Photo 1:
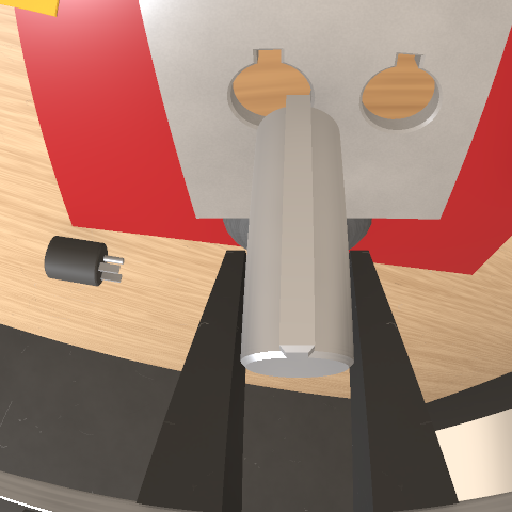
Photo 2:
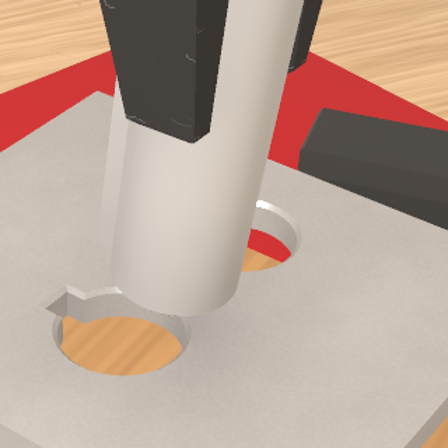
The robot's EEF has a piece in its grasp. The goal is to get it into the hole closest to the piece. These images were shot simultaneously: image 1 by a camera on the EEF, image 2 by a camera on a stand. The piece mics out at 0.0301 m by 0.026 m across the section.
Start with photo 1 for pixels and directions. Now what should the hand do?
Tilt the piece's tail end 7° to the near side, pivoting on its tip. Shift the piece 9.2 mm left and 5.6 mm to the near side. Then slide it straight in.

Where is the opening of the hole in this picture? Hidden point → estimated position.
[270, 98]

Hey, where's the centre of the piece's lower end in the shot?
[298, 133]

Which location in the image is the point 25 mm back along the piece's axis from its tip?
[298, 198]

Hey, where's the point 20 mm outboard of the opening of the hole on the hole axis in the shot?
[267, 136]

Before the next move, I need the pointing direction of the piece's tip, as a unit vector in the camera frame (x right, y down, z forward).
[0.00, -0.89, 0.46]

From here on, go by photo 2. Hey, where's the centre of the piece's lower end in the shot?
[173, 275]

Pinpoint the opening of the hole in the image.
[121, 329]

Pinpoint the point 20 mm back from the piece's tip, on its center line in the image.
[187, 196]

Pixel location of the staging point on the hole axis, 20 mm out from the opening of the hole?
[123, 250]

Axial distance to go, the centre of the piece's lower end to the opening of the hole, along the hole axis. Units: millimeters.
11.3 mm

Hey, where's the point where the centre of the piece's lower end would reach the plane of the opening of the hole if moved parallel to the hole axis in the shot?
[171, 319]

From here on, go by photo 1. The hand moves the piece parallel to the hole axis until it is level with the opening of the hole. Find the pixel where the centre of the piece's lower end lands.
[298, 112]

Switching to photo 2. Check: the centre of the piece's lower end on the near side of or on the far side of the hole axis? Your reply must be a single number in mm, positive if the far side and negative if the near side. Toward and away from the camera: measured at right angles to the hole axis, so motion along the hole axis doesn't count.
3.8

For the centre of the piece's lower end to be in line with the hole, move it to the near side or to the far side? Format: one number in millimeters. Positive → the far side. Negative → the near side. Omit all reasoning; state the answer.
-3.8
